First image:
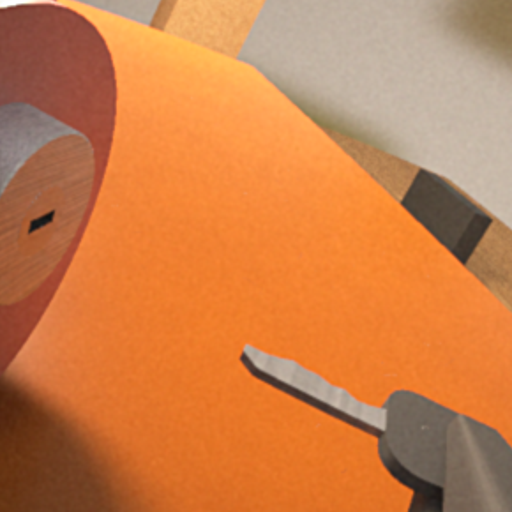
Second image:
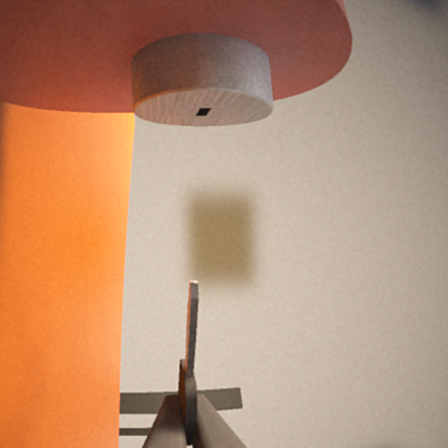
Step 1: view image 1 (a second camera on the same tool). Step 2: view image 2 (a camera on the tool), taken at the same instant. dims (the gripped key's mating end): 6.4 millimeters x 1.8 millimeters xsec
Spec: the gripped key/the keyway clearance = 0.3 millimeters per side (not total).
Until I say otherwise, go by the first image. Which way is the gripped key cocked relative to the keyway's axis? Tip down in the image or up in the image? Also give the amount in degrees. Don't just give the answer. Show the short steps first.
Tip at (242, 351)
30 mm back along its center line: (410, 435)
If it were straight, that would be at (413, 431)
The difference has a component of 5.2 px down in the image
At about 6.08 px/mm, that's 5.2 / 6.08 = 0.9 mm
Its rear end leans asin(0.9 / 30) = 2° that way, so its tip points up in the image
=> Up, 2°
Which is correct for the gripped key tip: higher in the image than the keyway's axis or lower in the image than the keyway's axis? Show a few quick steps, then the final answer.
Tip at (242, 351), keyway at (41, 221)
Gap along the axis ≈ 39.2 mm
Pushed straight in, it lands at (38, 236)
Its miss has a component of 13.9 px down in the image
Scale that way ≈ 6.17 px/mm
Offset = 13.9 / 6.17 = 2.3 mm
=> Lower
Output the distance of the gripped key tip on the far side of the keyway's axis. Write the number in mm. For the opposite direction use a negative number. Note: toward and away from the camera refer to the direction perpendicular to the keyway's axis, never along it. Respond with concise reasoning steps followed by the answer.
The first image: tip at (242, 351), keyway at (41, 221)
The second image: tip at (193, 281), keyway at (203, 111)
Let g be the gap along the axis, d the offset away from the first image's camera, and s the offset downward in the first image
s ≈ 2.3 mm
In the first image it looks 35.4 mm out along the axis: 0.88 g + 0.47 d - 0.01 s = 35.4
In the second image it looks -2.8 mm across the axis (right is positive): -0.7 d - 0.72 s = -2.8
Solving: g = 39.4 mm, d = 1.6 mm
=> 1.6
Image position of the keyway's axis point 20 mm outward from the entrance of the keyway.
(139, 279)
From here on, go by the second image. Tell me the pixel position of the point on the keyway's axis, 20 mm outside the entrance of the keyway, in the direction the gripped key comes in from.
(205, 198)
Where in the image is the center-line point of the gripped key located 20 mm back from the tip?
(189, 355)
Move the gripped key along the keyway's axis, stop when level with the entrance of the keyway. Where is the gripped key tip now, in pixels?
(190, 111)
